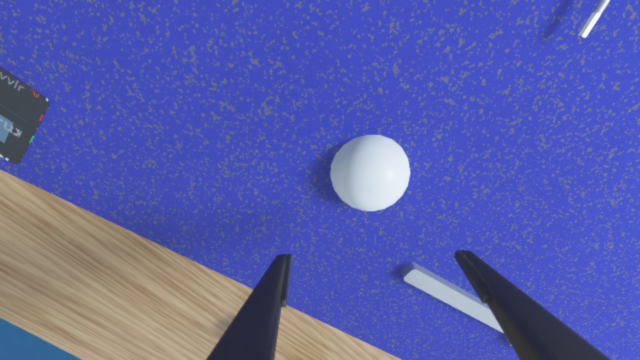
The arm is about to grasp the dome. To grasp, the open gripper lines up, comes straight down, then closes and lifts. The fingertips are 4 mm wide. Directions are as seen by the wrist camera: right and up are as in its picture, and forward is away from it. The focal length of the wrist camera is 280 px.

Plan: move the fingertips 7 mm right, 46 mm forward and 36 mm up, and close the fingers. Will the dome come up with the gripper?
Yes.
